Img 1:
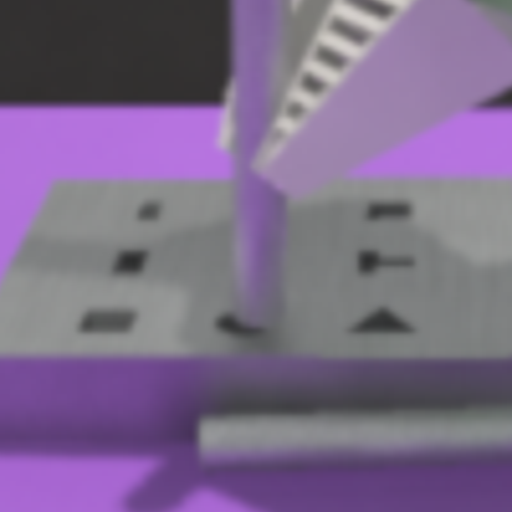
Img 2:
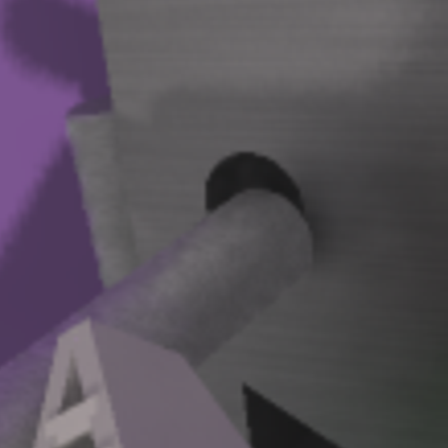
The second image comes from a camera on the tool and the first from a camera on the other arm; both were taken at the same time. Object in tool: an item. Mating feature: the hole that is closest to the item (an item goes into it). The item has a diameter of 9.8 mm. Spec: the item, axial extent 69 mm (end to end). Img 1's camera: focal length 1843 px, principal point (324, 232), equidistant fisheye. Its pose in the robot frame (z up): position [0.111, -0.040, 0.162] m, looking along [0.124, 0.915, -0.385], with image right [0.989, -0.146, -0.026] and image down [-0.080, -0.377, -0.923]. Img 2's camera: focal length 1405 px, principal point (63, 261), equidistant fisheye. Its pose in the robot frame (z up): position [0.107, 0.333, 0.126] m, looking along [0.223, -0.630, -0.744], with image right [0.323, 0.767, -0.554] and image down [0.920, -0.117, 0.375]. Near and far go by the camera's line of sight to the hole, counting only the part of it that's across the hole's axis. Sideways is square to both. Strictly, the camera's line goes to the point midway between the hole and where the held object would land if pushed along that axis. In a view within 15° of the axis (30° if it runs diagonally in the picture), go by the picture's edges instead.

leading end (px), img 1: (258, 315)
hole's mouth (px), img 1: (243, 322)
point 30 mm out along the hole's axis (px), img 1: (236, 169)
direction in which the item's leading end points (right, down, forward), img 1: [-0.03, 0.88, 0.47]
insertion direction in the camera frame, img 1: [0.03, 0.92, 0.38]
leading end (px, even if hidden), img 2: (269, 235)
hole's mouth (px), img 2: (253, 205)
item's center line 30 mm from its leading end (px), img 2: (74, 391)
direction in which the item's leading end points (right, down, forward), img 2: [0.61, -0.42, 0.67]
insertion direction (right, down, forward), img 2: [0.55, -0.37, 0.74]
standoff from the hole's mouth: 0.6 mm
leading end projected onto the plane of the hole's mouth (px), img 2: (272, 233)
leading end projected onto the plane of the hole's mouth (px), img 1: (259, 318)
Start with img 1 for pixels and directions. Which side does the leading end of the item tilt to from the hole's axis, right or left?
left
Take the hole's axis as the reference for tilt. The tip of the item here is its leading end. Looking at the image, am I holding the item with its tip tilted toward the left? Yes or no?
Yes
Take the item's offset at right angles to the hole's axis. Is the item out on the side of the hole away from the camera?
Yes
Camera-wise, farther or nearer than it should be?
Farther
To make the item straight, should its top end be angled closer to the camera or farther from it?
It should be angled farther from the camera.
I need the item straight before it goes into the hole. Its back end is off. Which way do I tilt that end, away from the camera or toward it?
Away from the camera.
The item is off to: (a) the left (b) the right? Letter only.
b
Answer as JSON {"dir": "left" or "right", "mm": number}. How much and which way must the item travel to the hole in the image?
{"dir": "left", "mm": 2.9}
